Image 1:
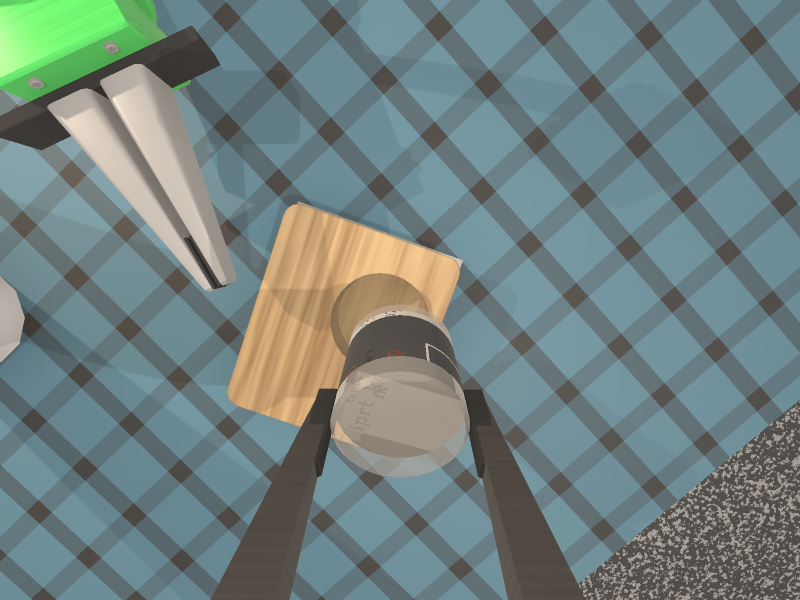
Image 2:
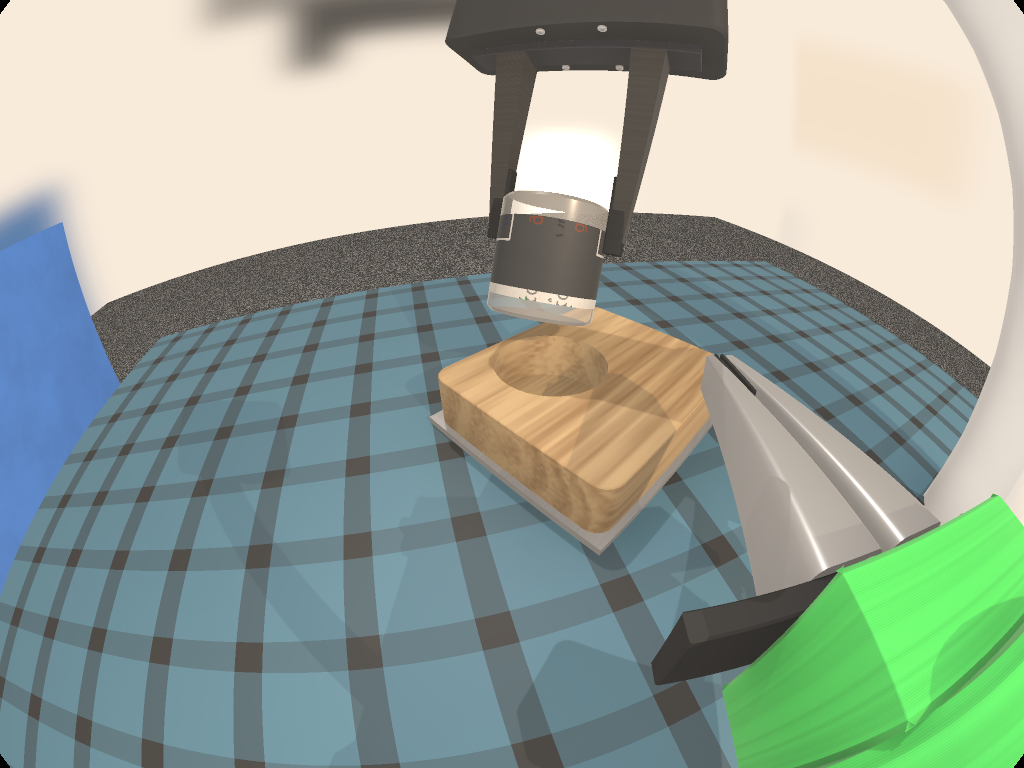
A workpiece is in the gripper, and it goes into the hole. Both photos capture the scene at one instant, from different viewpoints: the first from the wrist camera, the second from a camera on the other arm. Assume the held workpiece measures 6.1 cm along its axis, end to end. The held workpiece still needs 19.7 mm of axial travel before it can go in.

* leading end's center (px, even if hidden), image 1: (400, 348)
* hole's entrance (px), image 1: (380, 322)
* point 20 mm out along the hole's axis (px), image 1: (378, 328)
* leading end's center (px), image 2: (538, 315)
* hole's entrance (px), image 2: (550, 362)
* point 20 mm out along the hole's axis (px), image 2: (552, 328)
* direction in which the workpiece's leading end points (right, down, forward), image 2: [-0.15, 0.95, 0.29]
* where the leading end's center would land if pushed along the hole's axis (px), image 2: (538, 347)
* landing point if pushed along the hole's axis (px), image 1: (400, 341)

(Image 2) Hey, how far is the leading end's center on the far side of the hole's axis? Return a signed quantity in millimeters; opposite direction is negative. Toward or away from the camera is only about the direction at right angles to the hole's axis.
+15

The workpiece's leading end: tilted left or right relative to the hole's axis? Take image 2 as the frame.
left

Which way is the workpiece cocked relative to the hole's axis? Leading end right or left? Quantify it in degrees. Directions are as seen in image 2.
8° left

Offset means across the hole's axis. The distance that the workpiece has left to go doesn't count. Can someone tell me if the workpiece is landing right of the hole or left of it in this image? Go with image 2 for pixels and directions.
It's landing left of it.

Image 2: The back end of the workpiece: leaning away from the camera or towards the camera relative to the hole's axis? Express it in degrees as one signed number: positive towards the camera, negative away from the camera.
-18

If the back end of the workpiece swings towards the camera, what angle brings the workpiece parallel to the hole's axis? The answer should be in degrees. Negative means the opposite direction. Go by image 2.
+18
